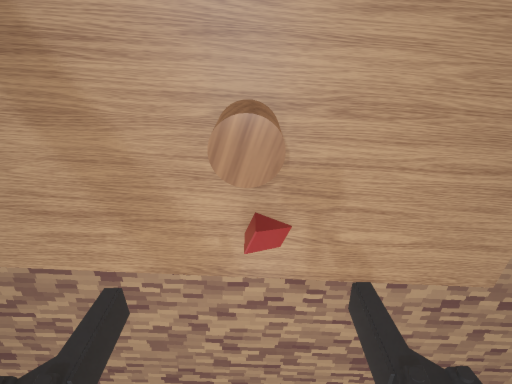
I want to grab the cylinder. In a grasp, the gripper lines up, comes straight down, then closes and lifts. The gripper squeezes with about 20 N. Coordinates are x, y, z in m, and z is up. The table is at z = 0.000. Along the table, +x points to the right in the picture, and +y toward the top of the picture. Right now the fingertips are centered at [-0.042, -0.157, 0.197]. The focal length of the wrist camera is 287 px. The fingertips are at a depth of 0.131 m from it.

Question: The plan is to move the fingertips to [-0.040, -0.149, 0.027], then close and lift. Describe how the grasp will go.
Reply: It's held firmly, and lifts cleanly.
